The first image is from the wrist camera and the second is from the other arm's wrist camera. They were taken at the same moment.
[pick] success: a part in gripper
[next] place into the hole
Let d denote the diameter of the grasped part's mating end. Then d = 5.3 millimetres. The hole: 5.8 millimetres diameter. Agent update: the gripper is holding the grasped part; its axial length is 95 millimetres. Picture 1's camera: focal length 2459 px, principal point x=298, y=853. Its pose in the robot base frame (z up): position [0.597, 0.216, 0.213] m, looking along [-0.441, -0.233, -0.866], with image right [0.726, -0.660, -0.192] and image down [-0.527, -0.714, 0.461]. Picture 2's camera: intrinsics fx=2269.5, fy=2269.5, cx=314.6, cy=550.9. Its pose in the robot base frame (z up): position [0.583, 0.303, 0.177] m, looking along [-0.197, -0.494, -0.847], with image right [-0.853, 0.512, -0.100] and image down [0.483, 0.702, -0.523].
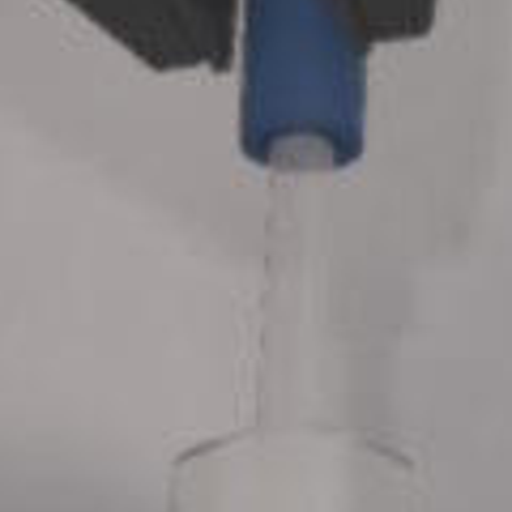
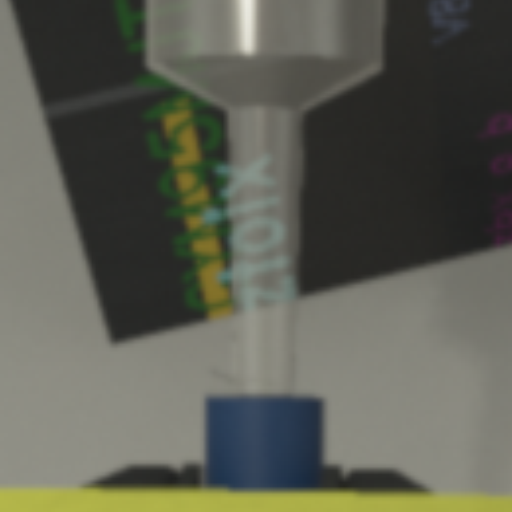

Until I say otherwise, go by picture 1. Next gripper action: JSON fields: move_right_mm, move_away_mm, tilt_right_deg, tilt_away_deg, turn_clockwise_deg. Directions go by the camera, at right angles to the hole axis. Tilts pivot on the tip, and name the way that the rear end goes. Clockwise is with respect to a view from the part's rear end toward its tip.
{"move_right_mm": 0.0, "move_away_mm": 0.0, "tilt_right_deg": 0, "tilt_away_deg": 0, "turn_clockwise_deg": 0}
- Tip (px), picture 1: x=301, y=148
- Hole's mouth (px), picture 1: x=301, y=146
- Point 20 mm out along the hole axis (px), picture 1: x=292, y=424
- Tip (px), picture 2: x=265, y=394
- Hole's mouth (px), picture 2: x=265, y=396
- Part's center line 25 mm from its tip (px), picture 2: x=265, y=45
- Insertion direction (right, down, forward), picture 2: [-0.01, 1.00, 0.09]
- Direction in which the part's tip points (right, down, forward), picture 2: [0.00, 1.00, 0.09]
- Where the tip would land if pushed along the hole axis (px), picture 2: x=265, y=396
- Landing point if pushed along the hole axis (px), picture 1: x=301, y=146
